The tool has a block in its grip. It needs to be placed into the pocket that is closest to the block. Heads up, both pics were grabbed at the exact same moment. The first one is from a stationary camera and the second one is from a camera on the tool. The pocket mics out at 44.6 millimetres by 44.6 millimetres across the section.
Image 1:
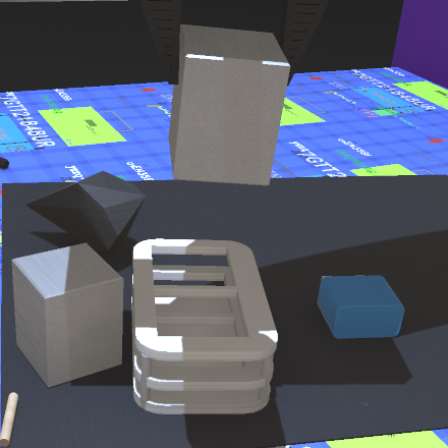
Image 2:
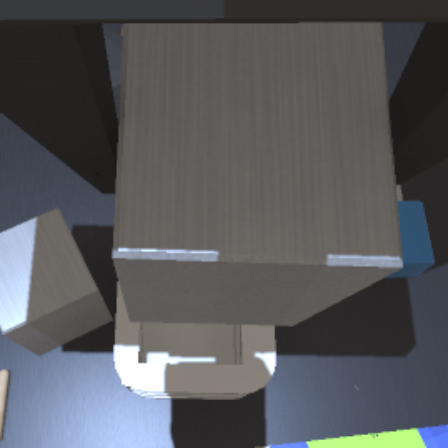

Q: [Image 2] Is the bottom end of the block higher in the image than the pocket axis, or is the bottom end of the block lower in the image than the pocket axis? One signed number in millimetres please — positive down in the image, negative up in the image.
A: +3

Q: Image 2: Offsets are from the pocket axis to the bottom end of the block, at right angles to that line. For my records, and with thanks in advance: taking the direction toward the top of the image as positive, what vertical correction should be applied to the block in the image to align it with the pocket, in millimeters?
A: +3 mm

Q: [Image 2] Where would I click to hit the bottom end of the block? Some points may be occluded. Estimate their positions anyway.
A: (211, 247)

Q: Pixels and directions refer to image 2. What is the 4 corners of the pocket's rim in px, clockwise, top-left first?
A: (141, 264), (240, 266), (242, 364), (138, 362)

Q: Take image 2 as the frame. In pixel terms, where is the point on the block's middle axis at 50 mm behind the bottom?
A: (252, 143)

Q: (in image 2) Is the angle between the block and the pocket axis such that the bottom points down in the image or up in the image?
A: Up

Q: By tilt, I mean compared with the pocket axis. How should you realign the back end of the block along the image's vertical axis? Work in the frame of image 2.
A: Tilt it up

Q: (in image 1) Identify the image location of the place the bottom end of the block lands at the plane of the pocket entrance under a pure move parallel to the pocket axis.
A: (203, 315)

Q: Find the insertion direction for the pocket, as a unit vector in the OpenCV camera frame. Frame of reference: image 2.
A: [-0.02, 0.27, 0.96]

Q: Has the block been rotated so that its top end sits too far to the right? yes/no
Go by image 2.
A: yes

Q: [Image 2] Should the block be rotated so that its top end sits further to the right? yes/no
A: no

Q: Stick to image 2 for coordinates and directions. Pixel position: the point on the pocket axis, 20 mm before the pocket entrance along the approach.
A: (193, 300)

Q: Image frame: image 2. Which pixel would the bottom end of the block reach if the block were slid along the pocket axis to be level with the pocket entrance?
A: (194, 320)

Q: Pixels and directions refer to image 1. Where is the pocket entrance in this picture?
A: (199, 311)

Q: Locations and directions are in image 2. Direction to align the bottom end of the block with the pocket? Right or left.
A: Left

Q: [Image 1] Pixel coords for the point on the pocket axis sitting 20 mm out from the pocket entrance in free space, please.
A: (202, 277)

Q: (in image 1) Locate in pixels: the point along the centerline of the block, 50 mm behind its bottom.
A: (231, 53)

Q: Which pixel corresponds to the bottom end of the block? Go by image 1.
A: (216, 162)

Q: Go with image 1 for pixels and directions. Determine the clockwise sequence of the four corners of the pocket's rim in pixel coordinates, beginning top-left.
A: (154, 288), (237, 289), (249, 337), (157, 336)

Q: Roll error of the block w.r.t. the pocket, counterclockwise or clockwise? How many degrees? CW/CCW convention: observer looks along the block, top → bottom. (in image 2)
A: 0 deg

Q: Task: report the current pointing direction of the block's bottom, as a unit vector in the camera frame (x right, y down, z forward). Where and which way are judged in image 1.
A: [-0.12, 0.83, 0.55]

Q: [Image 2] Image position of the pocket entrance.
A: (190, 313)
